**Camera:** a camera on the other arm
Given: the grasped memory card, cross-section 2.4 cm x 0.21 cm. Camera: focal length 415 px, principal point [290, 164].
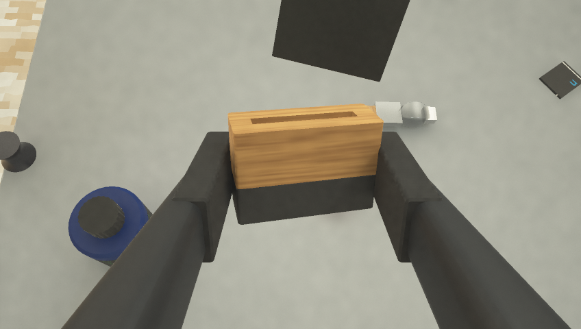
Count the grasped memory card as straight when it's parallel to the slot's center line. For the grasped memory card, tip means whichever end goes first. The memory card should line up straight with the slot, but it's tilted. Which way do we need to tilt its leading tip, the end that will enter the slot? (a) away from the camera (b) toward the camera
b
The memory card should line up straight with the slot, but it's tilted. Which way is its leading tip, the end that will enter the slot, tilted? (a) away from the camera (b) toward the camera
a
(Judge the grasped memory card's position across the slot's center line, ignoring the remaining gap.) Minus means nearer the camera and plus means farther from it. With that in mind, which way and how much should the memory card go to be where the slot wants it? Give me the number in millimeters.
+2 mm
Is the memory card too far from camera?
No
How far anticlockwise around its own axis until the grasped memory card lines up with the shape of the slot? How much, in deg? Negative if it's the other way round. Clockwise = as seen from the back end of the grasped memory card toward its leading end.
20
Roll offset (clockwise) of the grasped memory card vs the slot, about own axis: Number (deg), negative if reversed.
20
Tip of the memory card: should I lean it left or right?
Right.
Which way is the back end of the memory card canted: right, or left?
It's canted right.
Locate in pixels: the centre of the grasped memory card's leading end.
[326, 67]
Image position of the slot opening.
[304, 117]
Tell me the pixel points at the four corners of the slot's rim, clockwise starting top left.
[250, 118], [352, 111], [357, 116], [252, 124]
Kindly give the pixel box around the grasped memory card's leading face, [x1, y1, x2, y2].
[271, 52, 379, 82]
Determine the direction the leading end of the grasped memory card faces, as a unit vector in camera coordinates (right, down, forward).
[-0.18, 0.74, 0.65]
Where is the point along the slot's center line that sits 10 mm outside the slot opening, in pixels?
[306, 75]
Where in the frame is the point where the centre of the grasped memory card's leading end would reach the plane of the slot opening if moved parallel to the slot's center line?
[323, 120]
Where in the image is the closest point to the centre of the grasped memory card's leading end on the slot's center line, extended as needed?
[306, 64]
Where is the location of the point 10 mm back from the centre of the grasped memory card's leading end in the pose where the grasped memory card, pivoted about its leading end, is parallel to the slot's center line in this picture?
[328, 19]
